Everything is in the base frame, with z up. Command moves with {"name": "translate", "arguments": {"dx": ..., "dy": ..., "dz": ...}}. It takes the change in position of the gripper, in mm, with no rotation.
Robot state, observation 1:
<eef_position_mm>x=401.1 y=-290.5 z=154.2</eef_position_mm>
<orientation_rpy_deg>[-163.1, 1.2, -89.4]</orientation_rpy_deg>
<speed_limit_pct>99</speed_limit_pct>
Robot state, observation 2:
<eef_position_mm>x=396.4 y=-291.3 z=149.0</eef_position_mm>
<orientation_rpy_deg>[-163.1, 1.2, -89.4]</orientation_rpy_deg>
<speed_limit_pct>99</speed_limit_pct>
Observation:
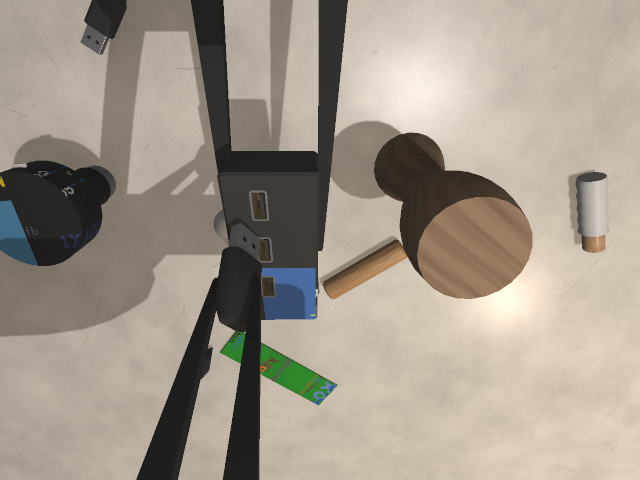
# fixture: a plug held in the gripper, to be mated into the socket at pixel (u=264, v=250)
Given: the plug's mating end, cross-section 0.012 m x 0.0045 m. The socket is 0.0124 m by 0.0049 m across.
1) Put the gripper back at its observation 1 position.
{"name": "translate", "arguments": {"dx": 4.7, "dy": 0.8, "dz": 5.2}}
